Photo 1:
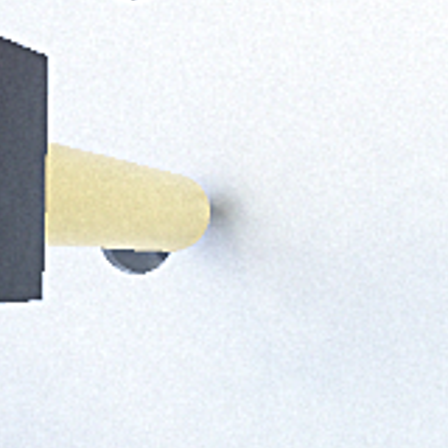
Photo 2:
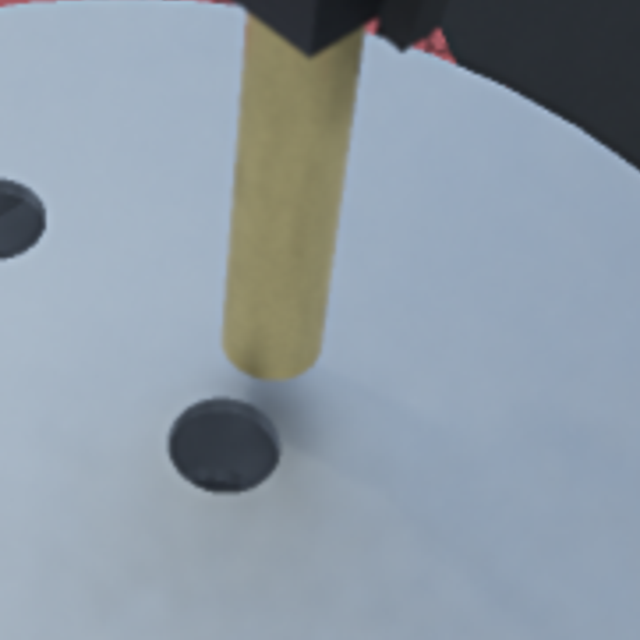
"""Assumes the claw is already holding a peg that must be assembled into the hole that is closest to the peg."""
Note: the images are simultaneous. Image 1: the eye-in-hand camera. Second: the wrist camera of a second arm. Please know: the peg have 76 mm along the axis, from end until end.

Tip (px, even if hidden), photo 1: (176, 213)
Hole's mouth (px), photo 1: (135, 233)
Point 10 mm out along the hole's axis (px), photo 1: (106, 236)
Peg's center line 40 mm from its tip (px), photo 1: (45, 193)
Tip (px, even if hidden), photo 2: (270, 350)
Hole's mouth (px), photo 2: (224, 445)
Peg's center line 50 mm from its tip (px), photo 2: (304, 29)
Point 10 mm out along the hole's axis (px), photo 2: (230, 398)
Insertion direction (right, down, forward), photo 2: [0.00, 0.56, 0.83]
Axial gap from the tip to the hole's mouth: 6.5 mm
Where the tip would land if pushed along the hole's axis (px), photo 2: (265, 381)
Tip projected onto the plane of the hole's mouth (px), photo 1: (193, 212)
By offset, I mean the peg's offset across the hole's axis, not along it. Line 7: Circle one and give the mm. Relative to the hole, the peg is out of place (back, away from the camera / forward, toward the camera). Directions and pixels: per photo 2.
Back, away from the camera, 9.9 mm
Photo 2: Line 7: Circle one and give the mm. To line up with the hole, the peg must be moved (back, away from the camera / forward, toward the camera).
Forward, toward the camera, 9.9 mm
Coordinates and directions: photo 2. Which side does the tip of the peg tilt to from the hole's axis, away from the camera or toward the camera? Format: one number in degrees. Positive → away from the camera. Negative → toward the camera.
-4
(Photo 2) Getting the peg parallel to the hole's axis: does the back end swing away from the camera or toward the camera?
Toward
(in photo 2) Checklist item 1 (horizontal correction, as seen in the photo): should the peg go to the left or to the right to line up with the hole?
Left
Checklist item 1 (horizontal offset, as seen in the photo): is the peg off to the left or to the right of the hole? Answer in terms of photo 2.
Right
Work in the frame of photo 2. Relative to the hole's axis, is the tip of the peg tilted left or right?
Right
